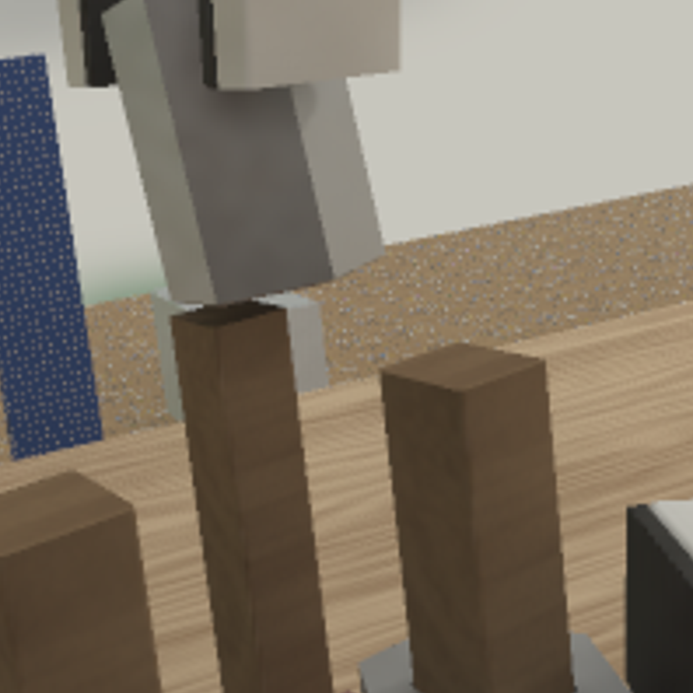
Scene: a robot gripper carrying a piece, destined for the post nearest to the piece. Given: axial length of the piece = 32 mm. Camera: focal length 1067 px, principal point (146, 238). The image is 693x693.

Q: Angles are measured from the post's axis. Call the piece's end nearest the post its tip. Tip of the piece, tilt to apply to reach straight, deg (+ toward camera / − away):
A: -4°
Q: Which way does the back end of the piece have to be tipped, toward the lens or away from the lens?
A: Toward the lens
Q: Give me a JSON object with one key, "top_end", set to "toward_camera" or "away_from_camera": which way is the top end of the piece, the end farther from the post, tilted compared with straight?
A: {"top_end": "away_from_camera"}
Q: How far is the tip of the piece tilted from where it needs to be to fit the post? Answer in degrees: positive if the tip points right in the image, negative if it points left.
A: +6°
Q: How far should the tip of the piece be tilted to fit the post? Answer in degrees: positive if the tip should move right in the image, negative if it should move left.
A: -6°
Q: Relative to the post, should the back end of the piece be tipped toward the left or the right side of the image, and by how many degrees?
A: Toward the right side, 6 degrees
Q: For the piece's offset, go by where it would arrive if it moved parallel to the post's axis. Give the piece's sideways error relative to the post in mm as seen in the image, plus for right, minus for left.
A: +6 mm
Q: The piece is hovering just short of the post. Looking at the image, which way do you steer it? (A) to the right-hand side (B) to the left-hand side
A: B
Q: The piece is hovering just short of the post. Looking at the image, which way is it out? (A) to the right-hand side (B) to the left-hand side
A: A
